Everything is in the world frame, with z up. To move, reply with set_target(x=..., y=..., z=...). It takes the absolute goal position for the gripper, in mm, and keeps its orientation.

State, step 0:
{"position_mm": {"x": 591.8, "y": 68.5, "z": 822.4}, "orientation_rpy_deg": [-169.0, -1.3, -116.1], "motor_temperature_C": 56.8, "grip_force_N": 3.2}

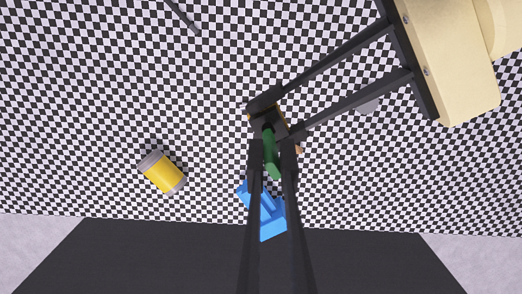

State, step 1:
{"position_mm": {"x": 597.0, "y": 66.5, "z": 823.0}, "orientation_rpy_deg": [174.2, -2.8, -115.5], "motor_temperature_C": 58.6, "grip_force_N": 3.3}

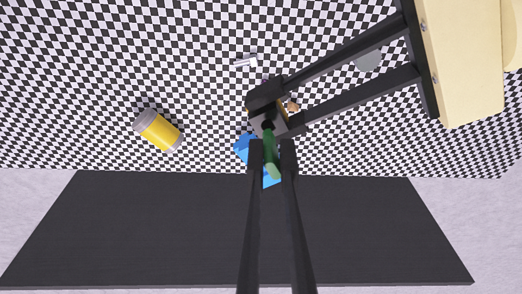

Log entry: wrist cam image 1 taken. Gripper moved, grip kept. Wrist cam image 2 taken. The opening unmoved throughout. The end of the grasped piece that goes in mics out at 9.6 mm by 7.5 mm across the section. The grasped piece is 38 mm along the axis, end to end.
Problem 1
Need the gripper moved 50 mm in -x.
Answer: set_target(x=547.0, y=66.5, z=823.0)
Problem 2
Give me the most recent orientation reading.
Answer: [174.2, -2.8, -115.5]
